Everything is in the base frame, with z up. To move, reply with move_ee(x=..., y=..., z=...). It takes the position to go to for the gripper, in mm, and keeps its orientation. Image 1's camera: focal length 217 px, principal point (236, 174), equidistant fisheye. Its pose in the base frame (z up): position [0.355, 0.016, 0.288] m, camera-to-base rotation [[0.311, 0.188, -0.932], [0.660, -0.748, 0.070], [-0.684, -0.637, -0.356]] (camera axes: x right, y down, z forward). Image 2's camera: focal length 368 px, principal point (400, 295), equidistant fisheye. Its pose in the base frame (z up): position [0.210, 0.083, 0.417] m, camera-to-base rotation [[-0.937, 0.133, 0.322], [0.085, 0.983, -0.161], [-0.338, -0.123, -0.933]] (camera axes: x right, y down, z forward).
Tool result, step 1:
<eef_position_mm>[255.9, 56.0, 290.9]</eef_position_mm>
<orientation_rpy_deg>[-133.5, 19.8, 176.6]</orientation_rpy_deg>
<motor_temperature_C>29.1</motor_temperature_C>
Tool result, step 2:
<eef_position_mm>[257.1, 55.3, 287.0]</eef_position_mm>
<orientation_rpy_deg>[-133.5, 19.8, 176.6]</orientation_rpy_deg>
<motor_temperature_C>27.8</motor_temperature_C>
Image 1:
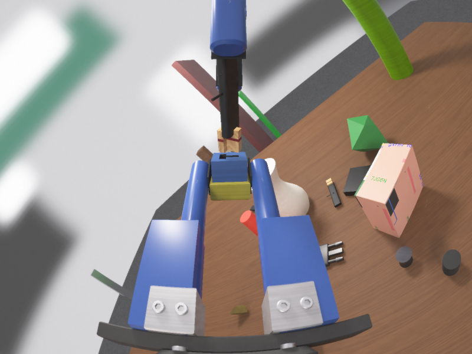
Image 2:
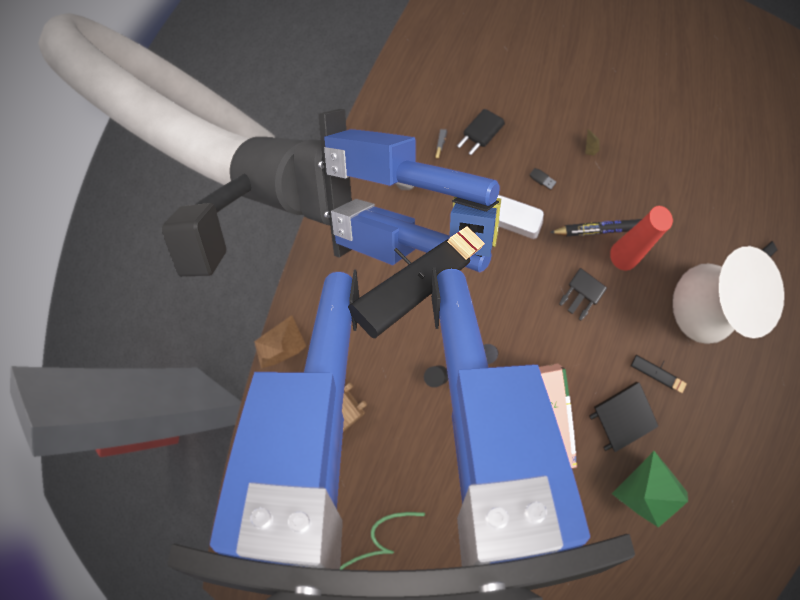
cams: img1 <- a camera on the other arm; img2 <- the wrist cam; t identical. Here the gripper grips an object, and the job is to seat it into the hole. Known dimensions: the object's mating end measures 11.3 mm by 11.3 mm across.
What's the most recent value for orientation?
[-133.5, 19.8, 176.6]

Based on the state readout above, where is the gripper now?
[257.1, 55.3, 287.0]

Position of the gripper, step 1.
[255.9, 56.0, 290.9]

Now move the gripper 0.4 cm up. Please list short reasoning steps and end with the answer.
Now at [257.1, 55.3, 287.0]
Move by [0.0, 0.0, 4.0]
x: 257.1 + 0.0 = 257.1
y: 55.3 + 0.0 = 55.3
z: 287.0 + 4.0 = 291.0
Answer: move_ee(x=257.1, y=55.3, z=291.0)
